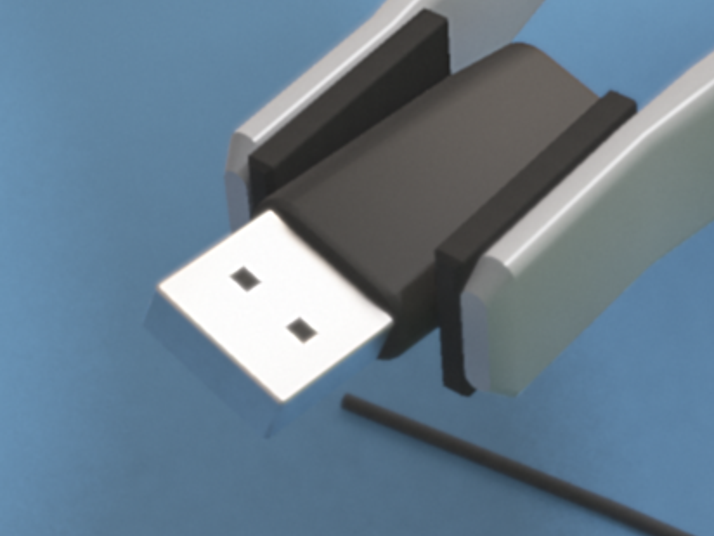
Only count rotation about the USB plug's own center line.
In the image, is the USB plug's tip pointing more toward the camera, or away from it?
Toward
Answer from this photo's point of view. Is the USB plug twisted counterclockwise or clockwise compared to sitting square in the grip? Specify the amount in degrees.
Clockwise, 19°
